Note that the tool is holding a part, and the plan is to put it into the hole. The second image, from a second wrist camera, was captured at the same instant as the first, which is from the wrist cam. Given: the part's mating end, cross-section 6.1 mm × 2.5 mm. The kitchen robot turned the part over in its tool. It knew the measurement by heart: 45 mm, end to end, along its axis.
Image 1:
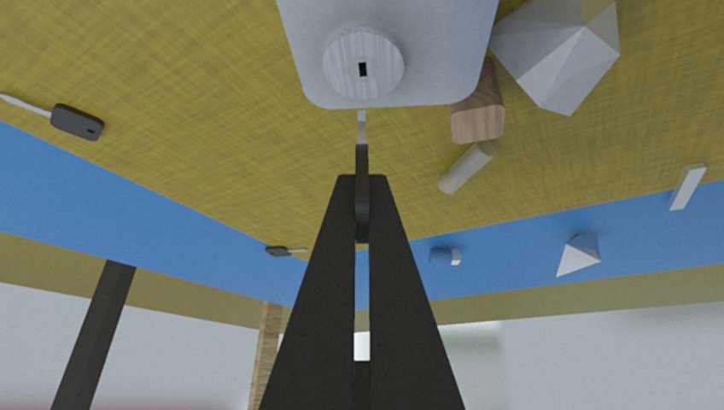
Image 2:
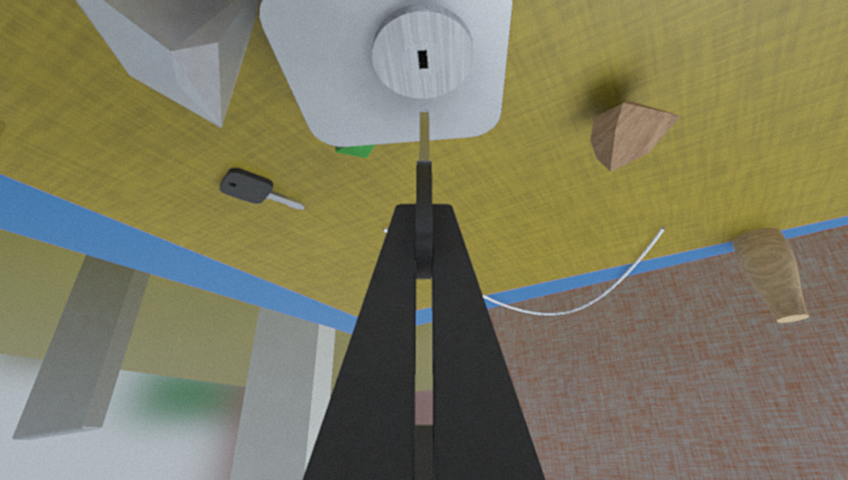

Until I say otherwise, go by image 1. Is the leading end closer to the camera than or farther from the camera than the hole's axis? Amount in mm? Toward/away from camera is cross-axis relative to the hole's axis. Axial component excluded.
0 mm
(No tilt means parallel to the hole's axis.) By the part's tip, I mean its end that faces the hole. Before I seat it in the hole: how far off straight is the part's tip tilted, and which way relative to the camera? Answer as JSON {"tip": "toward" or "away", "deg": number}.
{"tip": "away", "deg": 4}
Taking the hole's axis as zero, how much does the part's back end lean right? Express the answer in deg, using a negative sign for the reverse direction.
1
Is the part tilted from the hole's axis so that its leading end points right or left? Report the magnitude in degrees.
left, 1°
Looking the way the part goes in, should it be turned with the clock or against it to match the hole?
Against it
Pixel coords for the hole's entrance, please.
[362, 69]
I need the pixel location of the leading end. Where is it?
[361, 112]
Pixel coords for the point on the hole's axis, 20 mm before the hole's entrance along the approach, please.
[361, 111]
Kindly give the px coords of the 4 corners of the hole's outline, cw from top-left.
[357, 62], [366, 61], [367, 76], [359, 76]
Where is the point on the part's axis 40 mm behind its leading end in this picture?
[362, 215]
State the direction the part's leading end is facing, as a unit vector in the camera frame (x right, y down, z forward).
[0.00, -0.84, 0.53]
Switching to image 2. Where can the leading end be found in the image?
[424, 111]
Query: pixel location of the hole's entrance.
[423, 59]
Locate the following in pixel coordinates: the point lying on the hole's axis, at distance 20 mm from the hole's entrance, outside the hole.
[424, 109]
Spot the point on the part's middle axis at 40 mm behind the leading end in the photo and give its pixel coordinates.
[423, 248]
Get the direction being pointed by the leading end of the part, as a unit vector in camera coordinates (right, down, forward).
[0.00, -0.91, 0.41]
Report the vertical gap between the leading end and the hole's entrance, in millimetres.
20 mm
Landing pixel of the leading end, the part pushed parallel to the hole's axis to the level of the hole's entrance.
[422, 59]
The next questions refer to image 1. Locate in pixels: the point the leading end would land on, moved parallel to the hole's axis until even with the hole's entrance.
[362, 69]
